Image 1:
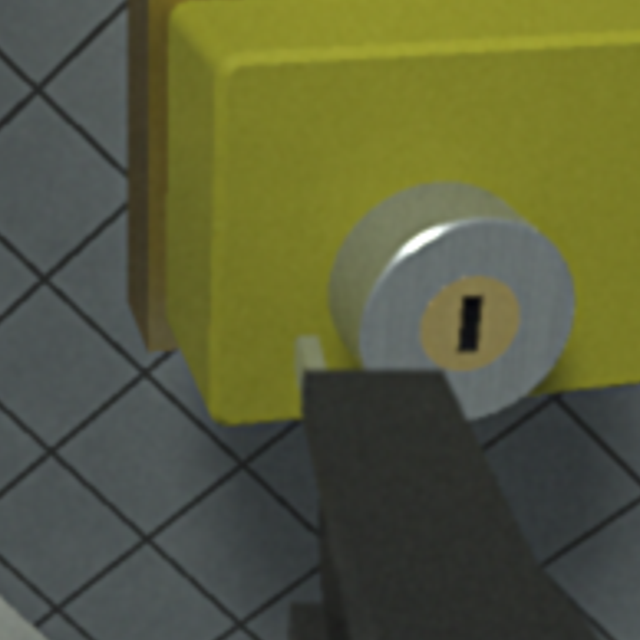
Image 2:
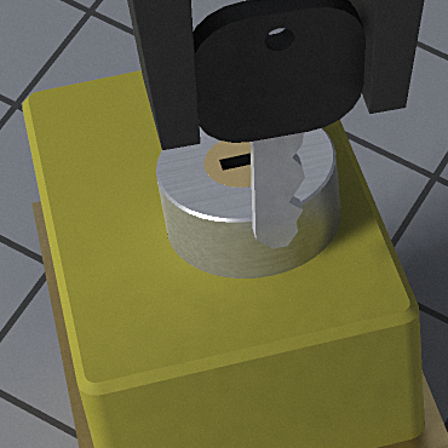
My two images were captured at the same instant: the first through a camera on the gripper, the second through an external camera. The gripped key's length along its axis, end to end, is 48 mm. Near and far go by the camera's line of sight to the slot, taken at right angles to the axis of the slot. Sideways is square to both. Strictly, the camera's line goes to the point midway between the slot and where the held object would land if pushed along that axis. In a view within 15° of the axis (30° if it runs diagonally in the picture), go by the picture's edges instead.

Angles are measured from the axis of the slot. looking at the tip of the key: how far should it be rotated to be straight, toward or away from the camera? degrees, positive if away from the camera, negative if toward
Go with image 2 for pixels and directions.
-10°
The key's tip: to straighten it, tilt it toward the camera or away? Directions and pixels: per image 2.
Toward, by 10°.
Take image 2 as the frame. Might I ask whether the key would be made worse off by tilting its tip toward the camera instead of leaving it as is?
No
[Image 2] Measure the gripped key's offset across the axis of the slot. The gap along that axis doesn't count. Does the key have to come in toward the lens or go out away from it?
out
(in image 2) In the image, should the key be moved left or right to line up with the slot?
Left
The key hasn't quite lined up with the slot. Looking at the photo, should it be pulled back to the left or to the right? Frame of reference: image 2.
It should be pulled back to the left.
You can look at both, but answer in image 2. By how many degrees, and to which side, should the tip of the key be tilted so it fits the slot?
4° to the right
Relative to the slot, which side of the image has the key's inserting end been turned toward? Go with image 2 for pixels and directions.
Left
